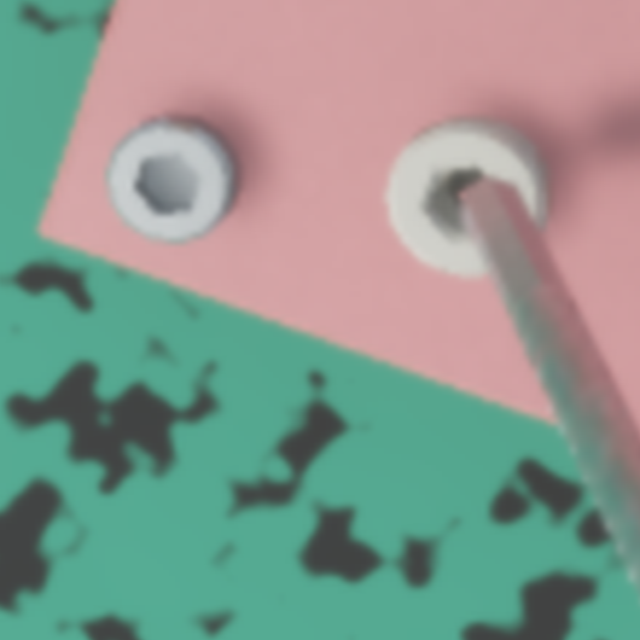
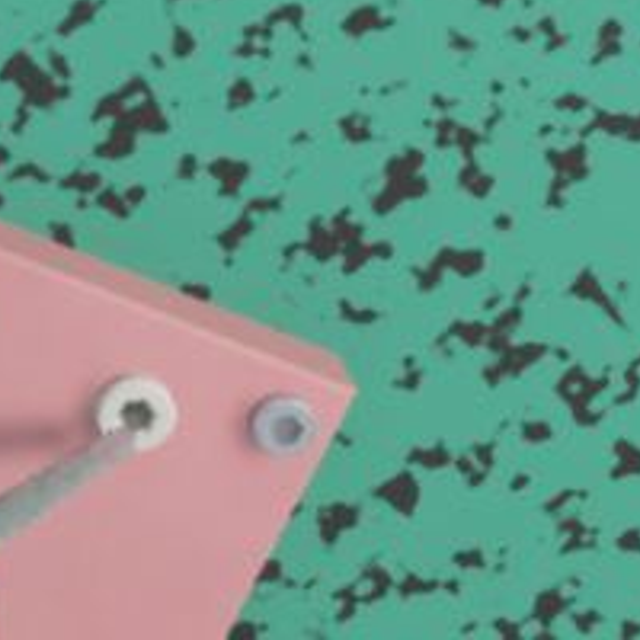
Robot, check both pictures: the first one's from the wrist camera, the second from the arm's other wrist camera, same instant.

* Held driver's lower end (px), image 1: (488, 199)
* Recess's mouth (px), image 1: (465, 202)
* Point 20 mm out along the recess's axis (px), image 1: (374, 312)
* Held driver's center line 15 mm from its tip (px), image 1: (572, 372)
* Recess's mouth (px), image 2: (135, 418)
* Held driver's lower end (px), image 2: (122, 440)
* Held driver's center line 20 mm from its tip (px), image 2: (69, 474)
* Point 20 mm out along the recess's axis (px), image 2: (177, 537)
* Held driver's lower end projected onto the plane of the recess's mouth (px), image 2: (117, 425)
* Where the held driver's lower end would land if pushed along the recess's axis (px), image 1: (499, 185)

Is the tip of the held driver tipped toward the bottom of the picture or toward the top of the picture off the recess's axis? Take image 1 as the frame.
Up

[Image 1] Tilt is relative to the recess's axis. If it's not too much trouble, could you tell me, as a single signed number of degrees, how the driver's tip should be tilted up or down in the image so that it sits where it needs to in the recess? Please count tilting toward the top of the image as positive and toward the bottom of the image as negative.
-19°

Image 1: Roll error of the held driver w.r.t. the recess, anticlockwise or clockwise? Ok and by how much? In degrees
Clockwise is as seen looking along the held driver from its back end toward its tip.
22° anticlockwise

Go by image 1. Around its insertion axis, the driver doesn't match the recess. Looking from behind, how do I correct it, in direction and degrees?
Clockwise by 22°

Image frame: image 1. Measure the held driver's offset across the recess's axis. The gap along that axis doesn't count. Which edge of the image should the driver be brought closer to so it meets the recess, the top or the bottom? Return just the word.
bottom

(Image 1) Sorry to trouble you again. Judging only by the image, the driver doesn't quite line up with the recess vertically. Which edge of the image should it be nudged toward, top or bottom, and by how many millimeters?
Bottom, 0.8 mm

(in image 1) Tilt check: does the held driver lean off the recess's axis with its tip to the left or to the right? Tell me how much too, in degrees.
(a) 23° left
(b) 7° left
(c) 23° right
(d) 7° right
a

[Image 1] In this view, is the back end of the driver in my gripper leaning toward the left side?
No

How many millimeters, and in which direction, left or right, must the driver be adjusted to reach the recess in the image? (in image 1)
1.7 mm, left
